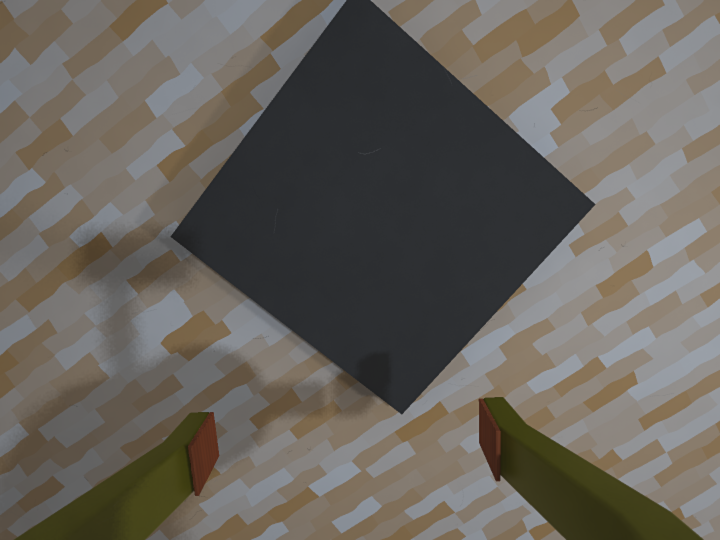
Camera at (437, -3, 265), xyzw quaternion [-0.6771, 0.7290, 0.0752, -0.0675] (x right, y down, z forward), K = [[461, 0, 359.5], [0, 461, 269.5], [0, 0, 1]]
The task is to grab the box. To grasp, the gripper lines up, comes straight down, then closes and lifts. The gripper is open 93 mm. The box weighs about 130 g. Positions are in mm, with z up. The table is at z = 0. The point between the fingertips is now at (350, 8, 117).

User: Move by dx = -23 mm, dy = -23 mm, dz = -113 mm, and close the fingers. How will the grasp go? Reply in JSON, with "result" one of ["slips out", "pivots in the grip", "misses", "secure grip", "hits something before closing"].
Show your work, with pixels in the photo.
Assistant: Open fingertips: (316, 363) and (471, 355)
Their height above the table: 4 mm
Way in: clear.
The fingers overlap it by 16 mm from their tips.
They meet a corner or a slope.
That's too steep for friction to hold.
Answer: {"result": "slips out"}

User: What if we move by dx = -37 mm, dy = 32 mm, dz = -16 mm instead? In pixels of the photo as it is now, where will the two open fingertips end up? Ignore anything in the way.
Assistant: (163, 501) and (392, 490)

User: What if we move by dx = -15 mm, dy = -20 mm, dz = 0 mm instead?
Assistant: (278, 466) and (536, 453)

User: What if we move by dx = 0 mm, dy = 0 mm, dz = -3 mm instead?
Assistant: (219, 428) and (476, 415)
